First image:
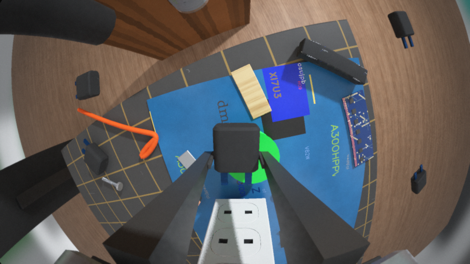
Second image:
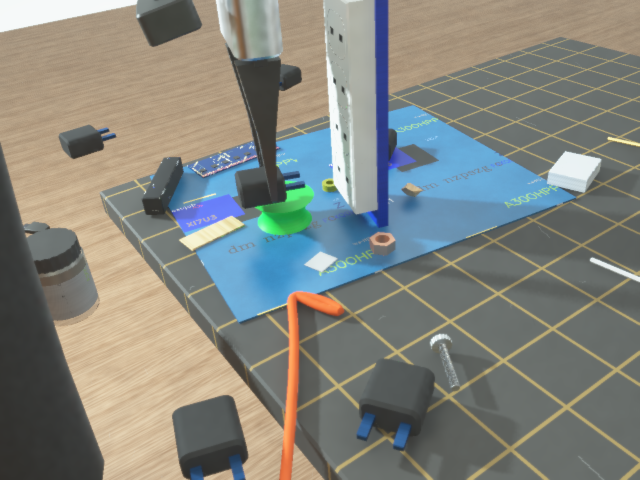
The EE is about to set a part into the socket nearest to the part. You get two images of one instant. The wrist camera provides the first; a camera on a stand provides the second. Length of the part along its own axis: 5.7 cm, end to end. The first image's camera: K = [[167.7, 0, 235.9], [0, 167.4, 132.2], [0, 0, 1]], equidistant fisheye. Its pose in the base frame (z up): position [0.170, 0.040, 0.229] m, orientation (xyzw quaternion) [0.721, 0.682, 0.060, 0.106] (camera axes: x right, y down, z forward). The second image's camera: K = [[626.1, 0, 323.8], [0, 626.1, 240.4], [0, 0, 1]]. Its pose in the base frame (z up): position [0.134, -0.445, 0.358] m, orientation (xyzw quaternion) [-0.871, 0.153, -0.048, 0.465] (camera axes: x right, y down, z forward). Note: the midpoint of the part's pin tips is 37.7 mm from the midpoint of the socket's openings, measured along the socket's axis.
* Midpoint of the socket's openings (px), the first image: (238, 212)
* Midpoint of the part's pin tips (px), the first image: (236, 184)
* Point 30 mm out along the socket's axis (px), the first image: (236, 189)
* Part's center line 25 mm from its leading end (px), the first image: (236, 160)
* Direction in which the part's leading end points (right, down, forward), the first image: [0.00, 0.97, 0.24]
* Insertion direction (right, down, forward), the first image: [0.05, 0.97, 0.23]
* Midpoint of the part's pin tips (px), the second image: (302, 179)
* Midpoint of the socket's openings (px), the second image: (342, 174)
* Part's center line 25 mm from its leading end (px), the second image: (274, 183)
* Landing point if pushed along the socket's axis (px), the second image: (342, 170)
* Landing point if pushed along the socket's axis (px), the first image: (238, 214)
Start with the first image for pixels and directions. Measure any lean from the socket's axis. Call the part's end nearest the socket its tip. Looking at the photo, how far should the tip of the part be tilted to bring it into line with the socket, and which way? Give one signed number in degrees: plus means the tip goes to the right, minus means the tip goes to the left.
3°
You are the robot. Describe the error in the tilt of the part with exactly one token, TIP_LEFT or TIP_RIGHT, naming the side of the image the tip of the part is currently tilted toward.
TIP_LEFT
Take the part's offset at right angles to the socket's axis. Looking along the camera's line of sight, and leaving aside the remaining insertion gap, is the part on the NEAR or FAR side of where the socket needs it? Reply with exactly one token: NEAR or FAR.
NEAR
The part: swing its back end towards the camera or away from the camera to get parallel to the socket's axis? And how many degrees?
0°
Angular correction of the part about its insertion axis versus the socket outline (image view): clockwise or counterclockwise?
clockwise
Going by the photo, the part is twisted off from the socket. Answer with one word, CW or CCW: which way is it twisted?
CCW
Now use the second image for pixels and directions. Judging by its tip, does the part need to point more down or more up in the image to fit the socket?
up
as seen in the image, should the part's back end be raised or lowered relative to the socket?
it should be lowered.
